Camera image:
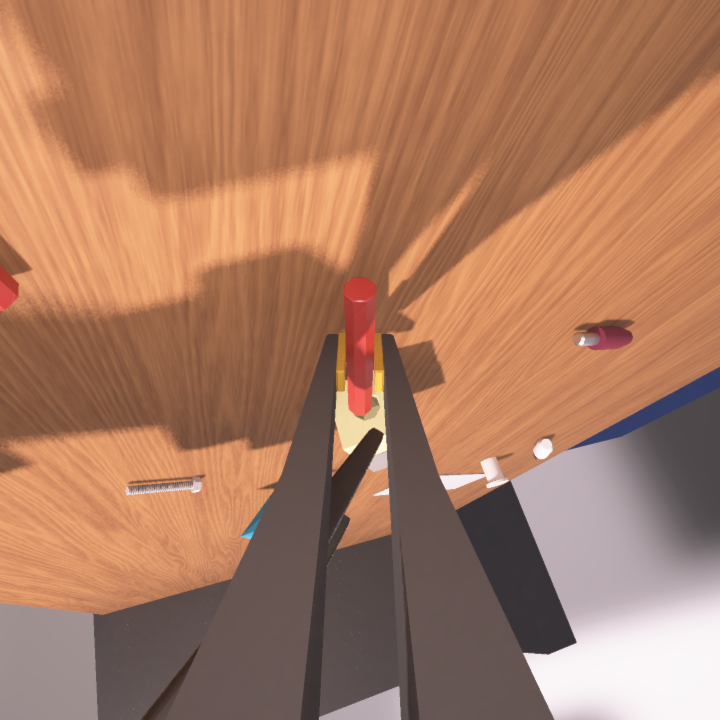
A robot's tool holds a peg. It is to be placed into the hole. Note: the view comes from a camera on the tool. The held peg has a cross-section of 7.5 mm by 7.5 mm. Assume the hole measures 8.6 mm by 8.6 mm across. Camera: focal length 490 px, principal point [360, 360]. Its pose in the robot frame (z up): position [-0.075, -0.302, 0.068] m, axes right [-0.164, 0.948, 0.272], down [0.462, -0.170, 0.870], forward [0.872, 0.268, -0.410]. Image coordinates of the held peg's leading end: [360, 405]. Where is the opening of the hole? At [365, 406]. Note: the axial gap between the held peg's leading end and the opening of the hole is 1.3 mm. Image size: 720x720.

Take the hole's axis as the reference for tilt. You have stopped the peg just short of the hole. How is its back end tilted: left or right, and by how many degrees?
Right, 14°
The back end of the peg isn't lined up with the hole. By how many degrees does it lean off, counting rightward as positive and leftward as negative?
+14°
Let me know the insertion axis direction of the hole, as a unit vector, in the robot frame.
[0.91, 0.41, 0.00]
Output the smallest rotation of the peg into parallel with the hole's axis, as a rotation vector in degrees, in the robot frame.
[-4, 8, 17]
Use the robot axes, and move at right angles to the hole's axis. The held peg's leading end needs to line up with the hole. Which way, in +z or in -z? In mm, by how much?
+z, 1 mm
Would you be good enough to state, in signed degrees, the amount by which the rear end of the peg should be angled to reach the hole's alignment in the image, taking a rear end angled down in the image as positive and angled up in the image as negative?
+13°
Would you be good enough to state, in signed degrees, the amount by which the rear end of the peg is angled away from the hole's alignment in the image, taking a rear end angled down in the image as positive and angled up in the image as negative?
-13°
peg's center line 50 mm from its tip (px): [360, 304]
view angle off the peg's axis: 29°
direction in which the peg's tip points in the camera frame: [0.00, 0.56, 0.83]
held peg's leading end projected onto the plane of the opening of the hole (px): [360, 406]
